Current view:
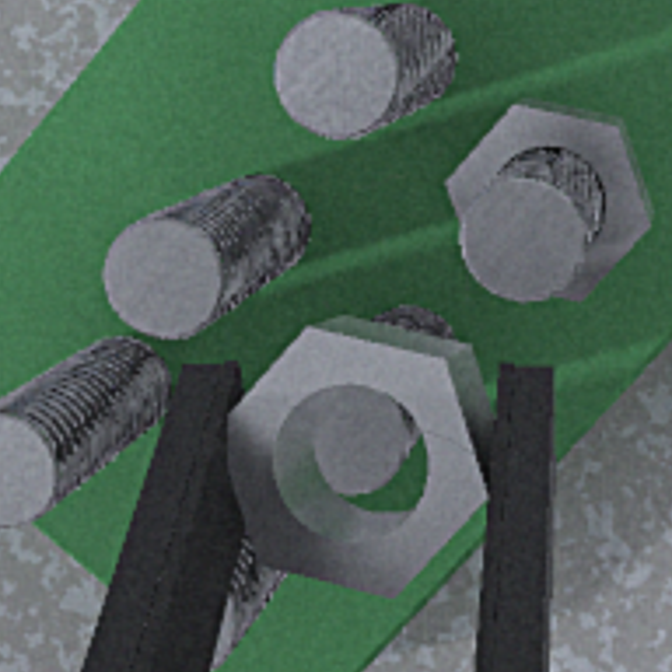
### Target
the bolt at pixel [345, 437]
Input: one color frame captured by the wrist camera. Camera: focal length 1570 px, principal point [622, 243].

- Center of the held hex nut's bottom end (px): [384, 440]
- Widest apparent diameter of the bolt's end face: 122 px
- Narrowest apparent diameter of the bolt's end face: 115 px
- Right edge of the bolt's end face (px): [405, 438]
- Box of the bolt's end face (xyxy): [285, 378, 405, 495]
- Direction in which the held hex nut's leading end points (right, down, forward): [0.11, -0.05, 0.99]
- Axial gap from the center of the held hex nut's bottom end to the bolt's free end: 15.3 mm
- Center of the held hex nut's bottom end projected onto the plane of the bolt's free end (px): [418, 392]
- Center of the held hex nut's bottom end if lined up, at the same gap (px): [303, 490]
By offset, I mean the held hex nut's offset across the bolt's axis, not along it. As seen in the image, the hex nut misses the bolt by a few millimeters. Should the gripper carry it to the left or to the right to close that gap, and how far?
To the left, 7.1 mm
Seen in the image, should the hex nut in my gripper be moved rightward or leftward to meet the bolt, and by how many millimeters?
Leftward, 7.1 mm
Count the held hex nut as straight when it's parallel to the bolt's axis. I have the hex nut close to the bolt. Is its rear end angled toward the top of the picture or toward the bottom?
Top
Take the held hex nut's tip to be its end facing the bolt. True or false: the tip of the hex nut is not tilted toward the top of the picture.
True
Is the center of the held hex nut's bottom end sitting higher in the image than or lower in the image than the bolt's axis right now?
Higher
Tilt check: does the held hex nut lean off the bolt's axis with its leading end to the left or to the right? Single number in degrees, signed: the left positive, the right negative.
-3
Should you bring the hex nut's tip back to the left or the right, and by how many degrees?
The left, 3°
